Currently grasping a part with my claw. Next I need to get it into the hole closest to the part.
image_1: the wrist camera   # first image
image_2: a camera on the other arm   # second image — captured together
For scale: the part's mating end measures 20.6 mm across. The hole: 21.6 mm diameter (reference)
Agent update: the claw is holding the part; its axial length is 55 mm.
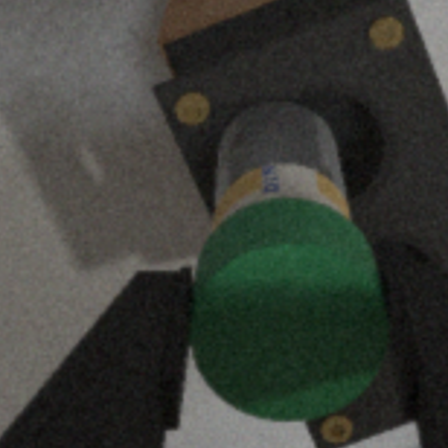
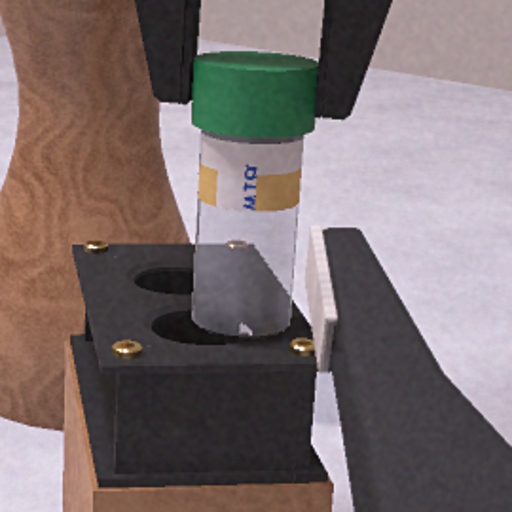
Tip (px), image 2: (240, 323)
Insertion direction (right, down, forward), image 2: [-0.03, 0.96, 0.28]
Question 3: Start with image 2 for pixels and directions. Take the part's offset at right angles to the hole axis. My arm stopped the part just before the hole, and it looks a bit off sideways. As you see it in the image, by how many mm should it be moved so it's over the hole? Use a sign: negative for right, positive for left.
+8.1 mm
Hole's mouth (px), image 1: (323, 151)
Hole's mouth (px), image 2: (202, 323)
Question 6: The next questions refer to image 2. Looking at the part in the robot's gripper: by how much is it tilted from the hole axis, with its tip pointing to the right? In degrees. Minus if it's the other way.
0
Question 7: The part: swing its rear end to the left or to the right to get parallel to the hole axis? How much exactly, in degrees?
0°
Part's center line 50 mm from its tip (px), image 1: (287, 312)
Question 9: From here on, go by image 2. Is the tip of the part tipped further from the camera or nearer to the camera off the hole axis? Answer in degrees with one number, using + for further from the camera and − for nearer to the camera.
0
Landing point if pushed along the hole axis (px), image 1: (277, 152)
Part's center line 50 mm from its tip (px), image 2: (255, 86)
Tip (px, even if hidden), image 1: (277, 154)
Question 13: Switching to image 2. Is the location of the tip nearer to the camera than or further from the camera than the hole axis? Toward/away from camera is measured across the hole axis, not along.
Nearer
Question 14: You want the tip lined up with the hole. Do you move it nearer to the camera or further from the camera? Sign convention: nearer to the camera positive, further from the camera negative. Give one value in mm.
-1.4
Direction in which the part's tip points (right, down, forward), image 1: [-0.03, -0.22, 0.97]
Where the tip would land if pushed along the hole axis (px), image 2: (240, 327)
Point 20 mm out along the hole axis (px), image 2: (206, 232)
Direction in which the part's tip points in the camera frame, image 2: [-0.03, 0.96, 0.28]
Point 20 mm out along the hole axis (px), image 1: (332, 202)
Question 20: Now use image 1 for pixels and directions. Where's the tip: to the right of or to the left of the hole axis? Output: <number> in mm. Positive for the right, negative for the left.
-8.1
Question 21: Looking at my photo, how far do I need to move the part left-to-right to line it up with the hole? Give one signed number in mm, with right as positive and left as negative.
+8.1 mm
